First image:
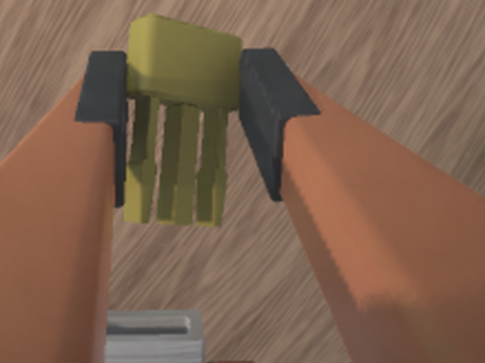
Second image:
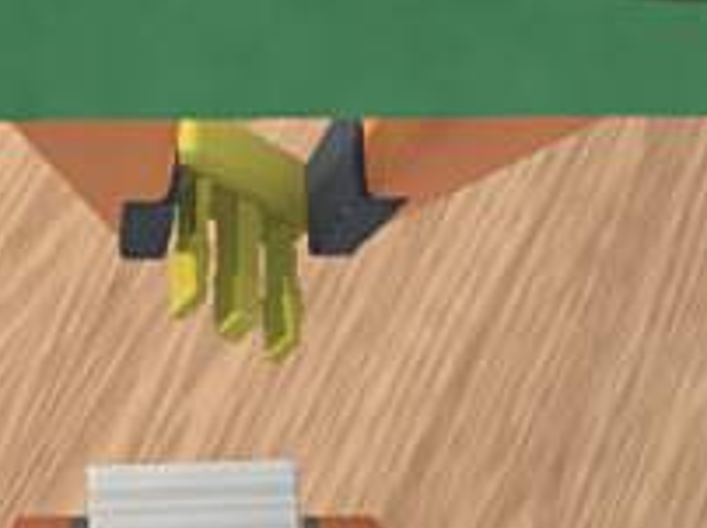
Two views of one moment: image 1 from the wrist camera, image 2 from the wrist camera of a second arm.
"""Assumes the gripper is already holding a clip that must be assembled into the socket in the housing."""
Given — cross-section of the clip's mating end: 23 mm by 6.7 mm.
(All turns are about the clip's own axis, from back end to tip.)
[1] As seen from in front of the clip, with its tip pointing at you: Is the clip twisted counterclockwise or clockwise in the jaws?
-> clockwise
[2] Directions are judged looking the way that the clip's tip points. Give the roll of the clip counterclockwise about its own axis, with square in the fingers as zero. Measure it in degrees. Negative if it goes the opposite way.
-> 32
